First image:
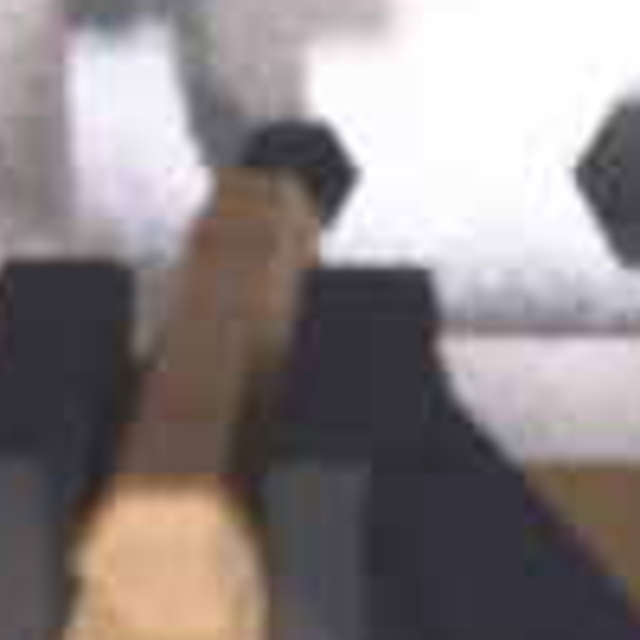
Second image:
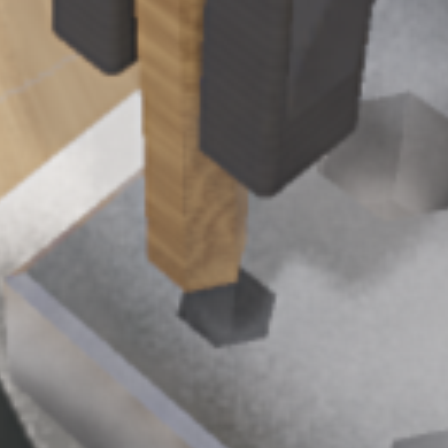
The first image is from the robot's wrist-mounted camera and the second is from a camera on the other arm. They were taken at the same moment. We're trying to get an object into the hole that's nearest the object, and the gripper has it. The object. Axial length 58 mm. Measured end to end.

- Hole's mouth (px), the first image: (296, 175)
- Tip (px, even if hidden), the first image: (255, 226)
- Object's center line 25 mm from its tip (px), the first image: (226, 341)
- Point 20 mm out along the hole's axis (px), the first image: (281, 242)
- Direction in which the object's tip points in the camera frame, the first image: [-0.02, -0.34, 0.94]
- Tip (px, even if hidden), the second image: (197, 253)
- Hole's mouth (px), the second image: (226, 305)
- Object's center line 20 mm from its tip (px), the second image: (195, 140)
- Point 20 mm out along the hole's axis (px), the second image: (234, 194)
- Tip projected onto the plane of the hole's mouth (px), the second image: (194, 299)
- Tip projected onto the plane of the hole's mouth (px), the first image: (263, 198)
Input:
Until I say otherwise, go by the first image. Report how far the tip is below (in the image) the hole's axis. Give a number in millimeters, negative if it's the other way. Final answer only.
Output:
2
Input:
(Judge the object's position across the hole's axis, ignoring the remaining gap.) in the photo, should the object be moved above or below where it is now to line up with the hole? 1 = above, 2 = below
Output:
1
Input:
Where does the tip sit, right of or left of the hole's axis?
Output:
Left
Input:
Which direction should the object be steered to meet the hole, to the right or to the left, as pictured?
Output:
It should be steered to the right.
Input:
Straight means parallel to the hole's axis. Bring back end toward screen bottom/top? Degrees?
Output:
Toward screen top, 3°
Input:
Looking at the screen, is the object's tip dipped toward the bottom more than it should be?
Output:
No
